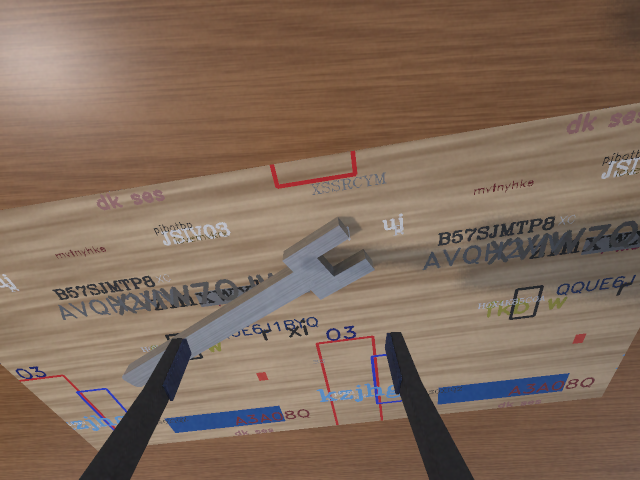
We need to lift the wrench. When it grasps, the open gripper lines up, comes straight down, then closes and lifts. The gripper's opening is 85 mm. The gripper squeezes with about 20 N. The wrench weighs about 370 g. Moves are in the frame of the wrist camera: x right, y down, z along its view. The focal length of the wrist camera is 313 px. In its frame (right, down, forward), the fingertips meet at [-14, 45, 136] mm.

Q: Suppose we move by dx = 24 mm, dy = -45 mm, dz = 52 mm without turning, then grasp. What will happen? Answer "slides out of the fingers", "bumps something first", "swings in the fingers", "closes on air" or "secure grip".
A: swings in the fingers

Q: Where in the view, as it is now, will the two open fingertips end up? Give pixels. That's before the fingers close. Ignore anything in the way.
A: [264, 241] and [406, 237]

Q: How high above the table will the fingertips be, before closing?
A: 6 mm

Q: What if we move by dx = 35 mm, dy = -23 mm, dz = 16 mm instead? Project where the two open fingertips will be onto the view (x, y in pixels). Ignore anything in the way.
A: [275, 286] and [450, 281]

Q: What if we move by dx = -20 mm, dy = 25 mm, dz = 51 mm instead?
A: [192, 358] and [334, 354]

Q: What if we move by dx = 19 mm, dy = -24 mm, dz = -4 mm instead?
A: [229, 291] and [431, 285]

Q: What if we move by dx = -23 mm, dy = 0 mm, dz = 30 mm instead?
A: [168, 327] and [329, 322]

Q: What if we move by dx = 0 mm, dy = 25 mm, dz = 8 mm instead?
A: [196, 394] and [381, 389]

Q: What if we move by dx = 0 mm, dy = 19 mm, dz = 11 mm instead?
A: [199, 377] and [380, 372]

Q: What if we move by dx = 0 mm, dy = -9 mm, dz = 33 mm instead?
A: [214, 309] and [372, 304]

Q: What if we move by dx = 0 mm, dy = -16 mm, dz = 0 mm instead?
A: [189, 308] and [385, 302]
